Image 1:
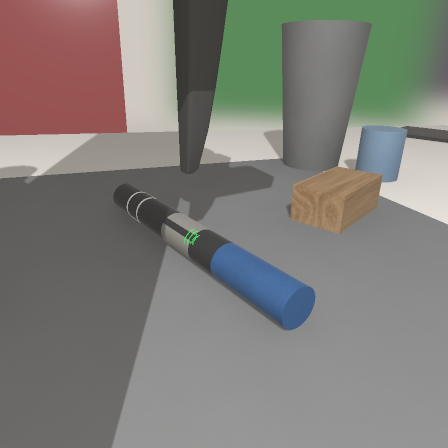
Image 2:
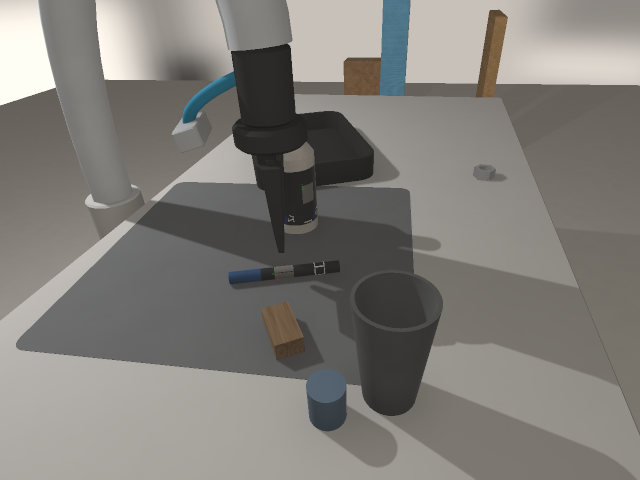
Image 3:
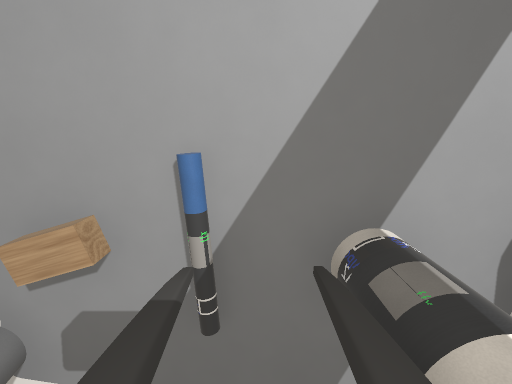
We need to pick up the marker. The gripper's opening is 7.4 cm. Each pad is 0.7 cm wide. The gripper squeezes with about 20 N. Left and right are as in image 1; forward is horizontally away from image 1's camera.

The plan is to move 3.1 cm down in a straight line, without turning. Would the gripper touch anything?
Yes.
